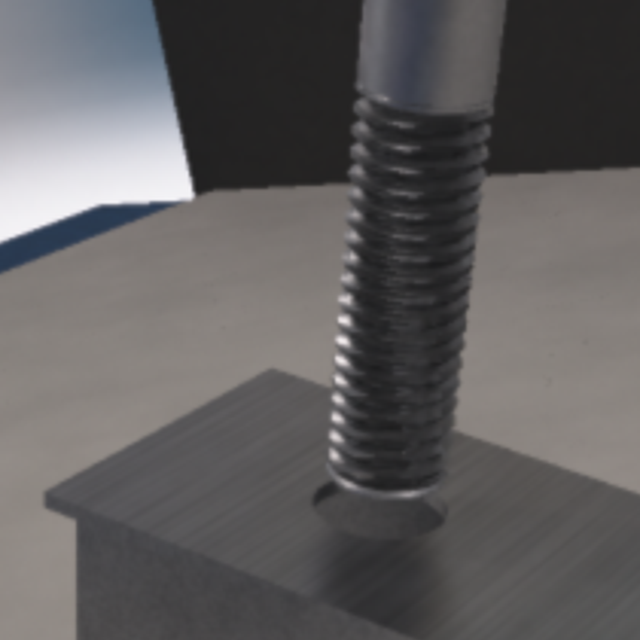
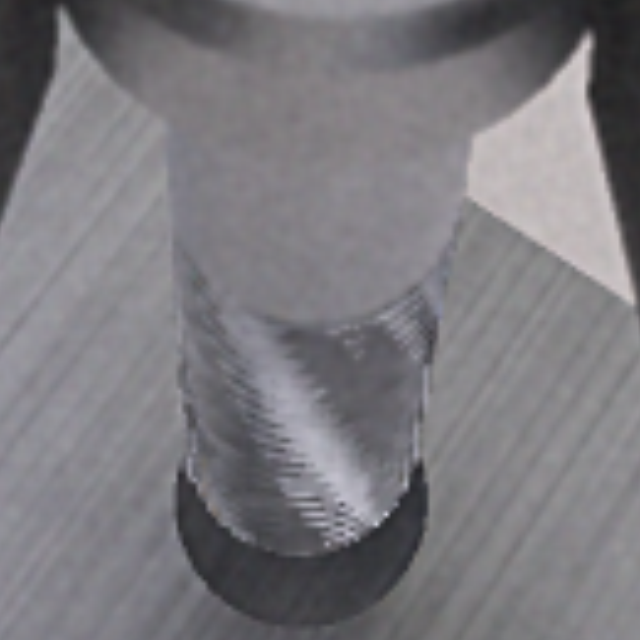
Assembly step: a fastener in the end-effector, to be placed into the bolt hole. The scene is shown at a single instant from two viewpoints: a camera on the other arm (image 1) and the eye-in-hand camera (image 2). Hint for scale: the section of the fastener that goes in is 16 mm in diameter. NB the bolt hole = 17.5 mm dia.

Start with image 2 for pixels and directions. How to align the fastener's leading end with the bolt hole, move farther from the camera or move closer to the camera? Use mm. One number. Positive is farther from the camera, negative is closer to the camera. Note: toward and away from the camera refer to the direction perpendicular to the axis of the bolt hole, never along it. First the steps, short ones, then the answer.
Image 2: tip at (300, 441), bolt hole at (301, 497)
Image 1: tip at (386, 473), bolt hole at (380, 505)
Let g be the gap along the axis, d the offset away from image 2's camera, and s the offset to the right in image 2
s ≈ -0.4 mm
In image 2 it looks 3.6 mm out along the axis: 0.25 g + 0.97 d = 3.6
In image 1 it looks 4.1 mm out along the axis: 0.88 g - 0.47 d = 4.1
Solving: g = 5.8 mm, d = 2.2 mm
Answer: -2.2
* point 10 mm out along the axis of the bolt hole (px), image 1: (386, 435)
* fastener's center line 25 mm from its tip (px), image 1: (405, 286)
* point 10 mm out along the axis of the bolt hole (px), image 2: (305, 457)
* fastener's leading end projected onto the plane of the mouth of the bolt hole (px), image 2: (298, 465)
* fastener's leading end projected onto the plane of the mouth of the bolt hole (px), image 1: (382, 514)
